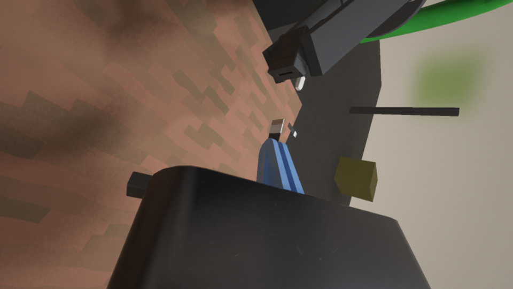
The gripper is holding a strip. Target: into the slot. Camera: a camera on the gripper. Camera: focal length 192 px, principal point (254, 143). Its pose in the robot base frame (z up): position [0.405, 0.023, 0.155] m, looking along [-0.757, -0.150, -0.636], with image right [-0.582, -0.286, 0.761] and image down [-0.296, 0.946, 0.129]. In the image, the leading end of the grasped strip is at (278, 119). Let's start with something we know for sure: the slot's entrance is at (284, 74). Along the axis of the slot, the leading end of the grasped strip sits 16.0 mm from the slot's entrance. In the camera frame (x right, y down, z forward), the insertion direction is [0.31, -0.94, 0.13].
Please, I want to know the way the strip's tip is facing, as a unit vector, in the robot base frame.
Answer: [-0.09, -0.99, -0.11]
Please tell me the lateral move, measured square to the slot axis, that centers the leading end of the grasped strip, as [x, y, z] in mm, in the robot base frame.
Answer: [26.1, 0.4, 13.8]
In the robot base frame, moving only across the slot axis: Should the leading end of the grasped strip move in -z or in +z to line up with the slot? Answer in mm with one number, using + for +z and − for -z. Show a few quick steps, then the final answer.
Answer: Move right ≈ -4.4 mm, along [-0.59, 0.03, 0.80]
Move away from the camera ≈ -29.2 mm, along [-0.80, -0.02, -0.59]
z: -4.4 × 0.8 + -29.2 × -0.59 = 13.7 mm
Answer: 13.7
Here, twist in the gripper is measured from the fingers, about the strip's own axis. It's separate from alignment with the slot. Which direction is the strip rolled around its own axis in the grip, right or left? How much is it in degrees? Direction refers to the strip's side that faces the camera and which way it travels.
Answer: Right, 24°
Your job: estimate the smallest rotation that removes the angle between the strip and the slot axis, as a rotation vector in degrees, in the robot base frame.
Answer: [-8, 0, 5]
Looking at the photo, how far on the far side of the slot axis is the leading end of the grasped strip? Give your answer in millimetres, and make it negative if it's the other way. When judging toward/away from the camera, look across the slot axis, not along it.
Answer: 29.2
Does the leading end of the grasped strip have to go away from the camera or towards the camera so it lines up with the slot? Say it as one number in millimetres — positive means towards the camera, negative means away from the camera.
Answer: 29.2
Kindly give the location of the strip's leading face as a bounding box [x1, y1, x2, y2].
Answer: [272, 118, 284, 120]
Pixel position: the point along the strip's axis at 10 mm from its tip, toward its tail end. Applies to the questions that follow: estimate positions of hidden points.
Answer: (274, 133)
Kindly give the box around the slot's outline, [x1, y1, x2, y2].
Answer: [277, 71, 292, 76]
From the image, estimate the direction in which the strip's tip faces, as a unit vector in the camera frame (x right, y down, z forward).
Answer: [0.26, -0.92, 0.29]
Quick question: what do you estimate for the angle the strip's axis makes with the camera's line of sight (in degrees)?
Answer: 65°
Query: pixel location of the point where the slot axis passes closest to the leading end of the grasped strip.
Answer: (275, 101)
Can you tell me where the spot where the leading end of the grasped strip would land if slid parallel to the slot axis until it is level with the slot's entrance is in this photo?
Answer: (285, 97)
